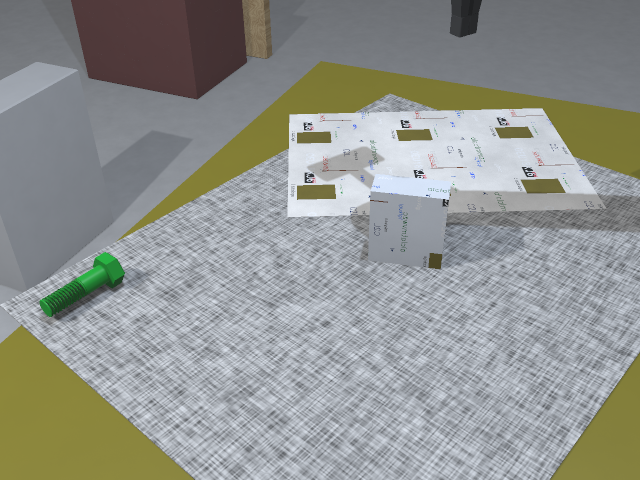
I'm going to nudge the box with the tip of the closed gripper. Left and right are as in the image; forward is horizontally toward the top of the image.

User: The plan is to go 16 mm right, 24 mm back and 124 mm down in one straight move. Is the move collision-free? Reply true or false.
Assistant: true
